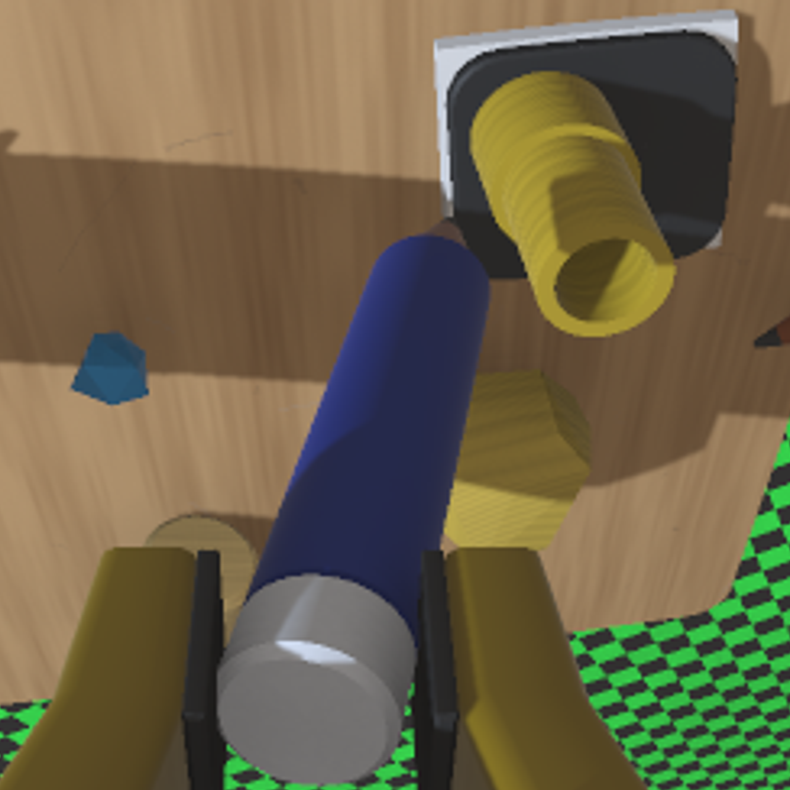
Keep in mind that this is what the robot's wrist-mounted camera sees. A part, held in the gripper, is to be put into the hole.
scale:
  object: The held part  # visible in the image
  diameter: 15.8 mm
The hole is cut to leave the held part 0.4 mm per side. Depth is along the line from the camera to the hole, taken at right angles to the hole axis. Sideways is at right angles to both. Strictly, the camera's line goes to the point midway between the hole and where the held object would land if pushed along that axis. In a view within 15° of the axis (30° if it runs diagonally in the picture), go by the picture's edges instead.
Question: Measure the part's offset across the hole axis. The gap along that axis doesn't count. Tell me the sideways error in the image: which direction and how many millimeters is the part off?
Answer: Left, 18.8 mm
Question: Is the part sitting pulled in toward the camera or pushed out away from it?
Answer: Pulled in toward the camera, 22.6 mm.
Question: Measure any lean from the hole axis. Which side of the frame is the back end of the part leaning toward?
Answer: Left
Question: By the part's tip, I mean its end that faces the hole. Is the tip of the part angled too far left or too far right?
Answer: Too far right
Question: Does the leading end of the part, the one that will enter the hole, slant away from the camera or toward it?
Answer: away
